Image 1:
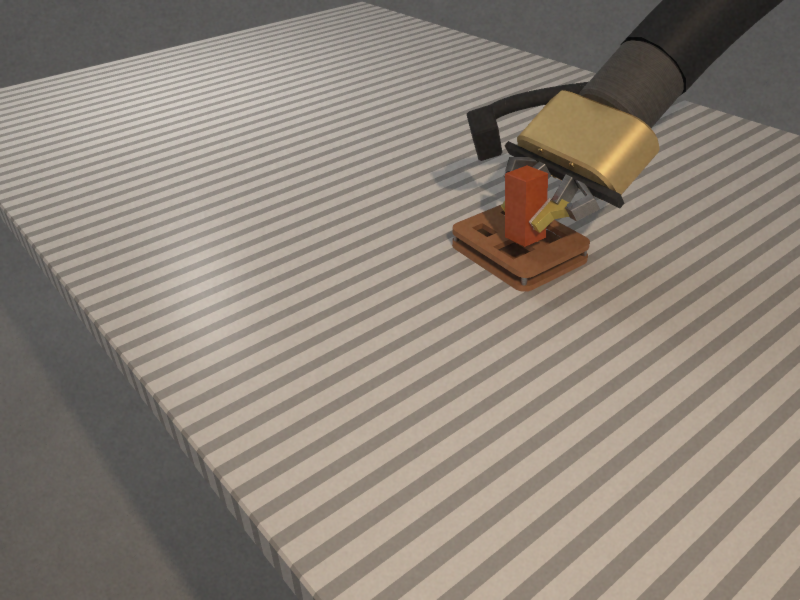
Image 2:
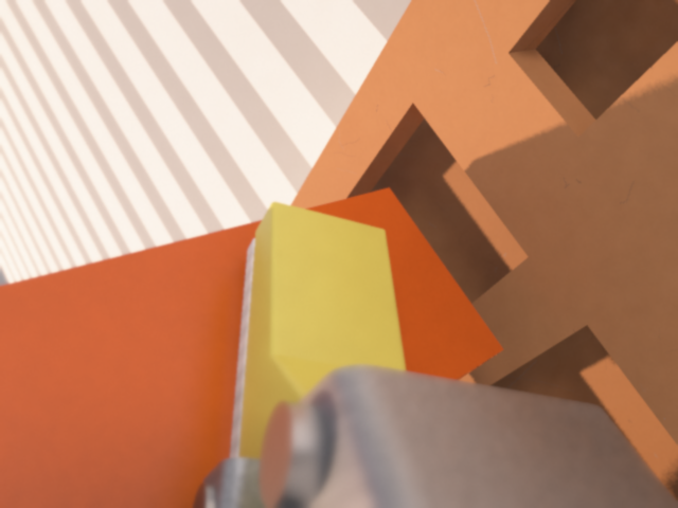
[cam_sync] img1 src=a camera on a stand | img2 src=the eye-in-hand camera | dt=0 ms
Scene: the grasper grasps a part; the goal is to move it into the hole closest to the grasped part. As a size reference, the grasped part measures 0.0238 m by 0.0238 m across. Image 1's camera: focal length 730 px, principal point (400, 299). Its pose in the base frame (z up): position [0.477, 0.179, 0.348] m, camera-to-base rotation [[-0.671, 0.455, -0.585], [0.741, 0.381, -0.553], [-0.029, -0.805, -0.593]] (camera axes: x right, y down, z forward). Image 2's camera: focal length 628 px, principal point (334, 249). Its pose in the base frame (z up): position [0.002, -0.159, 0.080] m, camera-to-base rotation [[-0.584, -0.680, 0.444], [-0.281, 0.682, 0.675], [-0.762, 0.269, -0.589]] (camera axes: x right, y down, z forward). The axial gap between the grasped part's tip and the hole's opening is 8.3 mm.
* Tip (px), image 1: (525, 238)
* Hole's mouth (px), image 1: (514, 247)
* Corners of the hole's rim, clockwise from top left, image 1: (492, 246), (514, 236), (535, 249), (513, 259)
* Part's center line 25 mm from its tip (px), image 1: (525, 210)
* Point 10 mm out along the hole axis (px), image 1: (515, 237)
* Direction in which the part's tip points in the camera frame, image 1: [0.07, 0.85, 0.52]
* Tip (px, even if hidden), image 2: (395, 311)
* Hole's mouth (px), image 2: (418, 230)
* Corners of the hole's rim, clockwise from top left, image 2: (413, 102), (528, 257), (423, 343), (336, 211)
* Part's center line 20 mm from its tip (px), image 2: (279, 363)
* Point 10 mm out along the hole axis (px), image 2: (366, 250)
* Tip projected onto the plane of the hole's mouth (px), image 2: (436, 291)
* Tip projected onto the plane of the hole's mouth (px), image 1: (524, 246)

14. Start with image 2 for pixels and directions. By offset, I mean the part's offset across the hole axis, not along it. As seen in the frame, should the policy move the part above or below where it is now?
Above

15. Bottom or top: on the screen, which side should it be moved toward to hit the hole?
top

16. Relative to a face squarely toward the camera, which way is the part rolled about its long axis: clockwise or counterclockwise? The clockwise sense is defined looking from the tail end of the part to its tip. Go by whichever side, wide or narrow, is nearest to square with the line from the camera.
Counterclockwise

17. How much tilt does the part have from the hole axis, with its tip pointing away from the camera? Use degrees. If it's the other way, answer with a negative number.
5.2

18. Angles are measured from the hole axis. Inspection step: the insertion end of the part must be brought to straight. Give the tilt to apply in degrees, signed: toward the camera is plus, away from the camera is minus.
5.2°

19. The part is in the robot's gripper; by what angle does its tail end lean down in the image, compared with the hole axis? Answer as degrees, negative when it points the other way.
-0.7

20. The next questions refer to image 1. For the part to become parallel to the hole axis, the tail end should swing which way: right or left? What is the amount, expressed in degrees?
3.2° right

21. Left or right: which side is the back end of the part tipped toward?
Left

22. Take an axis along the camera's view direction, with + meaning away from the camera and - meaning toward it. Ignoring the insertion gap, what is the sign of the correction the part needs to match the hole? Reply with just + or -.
-

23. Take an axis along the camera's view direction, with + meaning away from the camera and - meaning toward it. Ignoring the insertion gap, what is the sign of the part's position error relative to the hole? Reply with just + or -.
+
